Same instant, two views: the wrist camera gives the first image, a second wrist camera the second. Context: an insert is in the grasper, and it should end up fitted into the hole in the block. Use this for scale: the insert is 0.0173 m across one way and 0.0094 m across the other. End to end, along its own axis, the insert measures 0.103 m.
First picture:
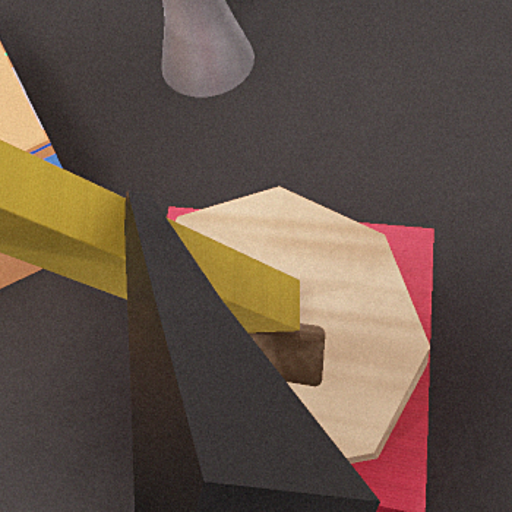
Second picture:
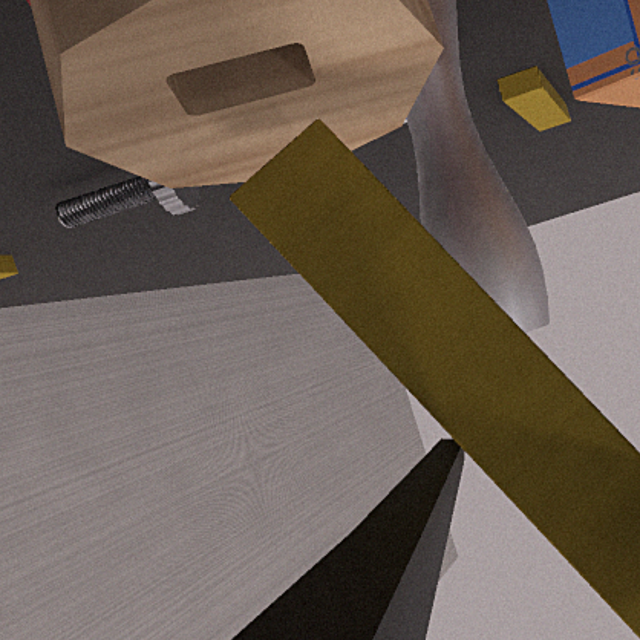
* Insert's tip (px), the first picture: (258, 307)
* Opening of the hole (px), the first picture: (270, 348)
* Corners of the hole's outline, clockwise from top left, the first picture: (223, 312), (325, 326), (321, 387), (216, 370)
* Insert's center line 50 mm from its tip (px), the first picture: (74, 231)
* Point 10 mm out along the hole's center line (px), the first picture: (263, 340)
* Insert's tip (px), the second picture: (282, 168)
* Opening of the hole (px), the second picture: (244, 80)
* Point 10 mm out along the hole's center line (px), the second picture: (262, 142)
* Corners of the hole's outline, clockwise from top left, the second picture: (162, 76), (302, 40), (317, 84), (189, 118)
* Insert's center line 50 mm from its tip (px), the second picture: (513, 412)
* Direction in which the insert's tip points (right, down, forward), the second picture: [-0.69, -0.72, 0.09]
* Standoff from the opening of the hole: 12 mm
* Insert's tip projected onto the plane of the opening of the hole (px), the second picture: (261, 99)
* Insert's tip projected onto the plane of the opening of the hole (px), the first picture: (266, 318)

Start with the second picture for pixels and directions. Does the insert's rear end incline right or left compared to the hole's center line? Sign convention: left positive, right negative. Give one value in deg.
-25

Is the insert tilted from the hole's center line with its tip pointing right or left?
Left

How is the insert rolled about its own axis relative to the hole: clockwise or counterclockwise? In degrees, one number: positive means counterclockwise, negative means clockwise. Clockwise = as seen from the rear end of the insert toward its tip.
6

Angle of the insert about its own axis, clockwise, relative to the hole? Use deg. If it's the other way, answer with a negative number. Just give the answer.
-6

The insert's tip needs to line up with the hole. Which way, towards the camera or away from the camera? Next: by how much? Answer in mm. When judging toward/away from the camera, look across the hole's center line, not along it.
Towards, 6 mm

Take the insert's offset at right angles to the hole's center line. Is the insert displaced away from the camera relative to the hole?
Yes

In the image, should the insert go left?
Yes

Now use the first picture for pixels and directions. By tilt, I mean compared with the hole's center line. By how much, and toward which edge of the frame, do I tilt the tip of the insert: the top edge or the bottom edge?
6° toward the top edge
